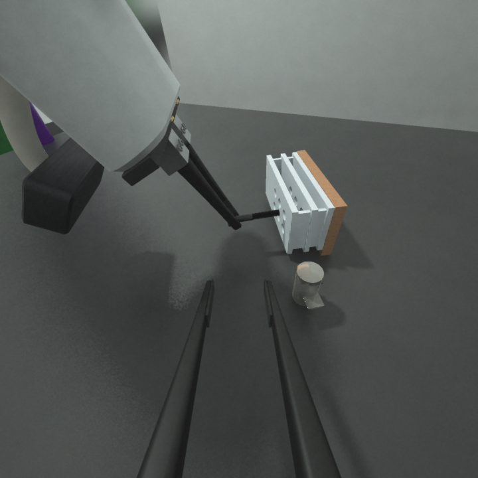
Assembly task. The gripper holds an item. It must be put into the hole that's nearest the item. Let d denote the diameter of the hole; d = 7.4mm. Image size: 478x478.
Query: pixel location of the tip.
[279, 212]

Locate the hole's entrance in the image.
[284, 214]

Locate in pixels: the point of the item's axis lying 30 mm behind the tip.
[244, 218]

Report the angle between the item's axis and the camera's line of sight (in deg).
79°

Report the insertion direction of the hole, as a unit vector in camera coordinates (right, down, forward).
[0.99, -0.12, 0.03]

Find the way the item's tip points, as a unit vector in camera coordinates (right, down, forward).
[0.99, -0.16, 0.00]

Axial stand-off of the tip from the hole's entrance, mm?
4.2 mm

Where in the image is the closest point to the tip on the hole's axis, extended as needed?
[279, 215]

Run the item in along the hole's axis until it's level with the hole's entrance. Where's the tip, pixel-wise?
[283, 211]

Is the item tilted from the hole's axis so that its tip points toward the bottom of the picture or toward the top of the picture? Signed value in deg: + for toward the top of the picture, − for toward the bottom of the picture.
2

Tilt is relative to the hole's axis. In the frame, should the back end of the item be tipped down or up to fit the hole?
up

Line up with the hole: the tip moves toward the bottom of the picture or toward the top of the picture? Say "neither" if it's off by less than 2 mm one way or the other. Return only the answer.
down

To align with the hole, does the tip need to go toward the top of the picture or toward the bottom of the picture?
down

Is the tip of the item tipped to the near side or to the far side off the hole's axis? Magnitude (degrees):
near side, 2°
